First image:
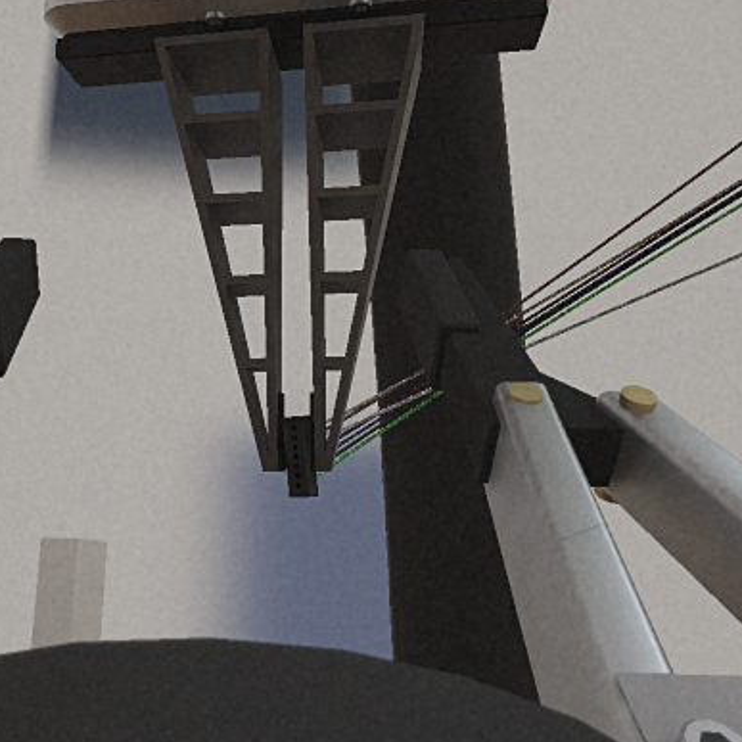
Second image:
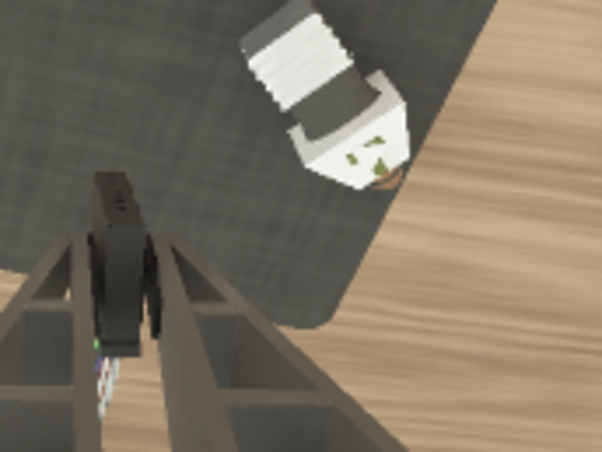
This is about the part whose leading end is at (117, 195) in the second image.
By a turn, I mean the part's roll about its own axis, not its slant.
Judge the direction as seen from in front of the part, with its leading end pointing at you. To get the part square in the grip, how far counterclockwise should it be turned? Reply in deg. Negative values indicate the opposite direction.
-4
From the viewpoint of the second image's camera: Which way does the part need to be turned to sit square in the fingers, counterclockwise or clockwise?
clockwise
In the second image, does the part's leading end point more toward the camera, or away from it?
toward
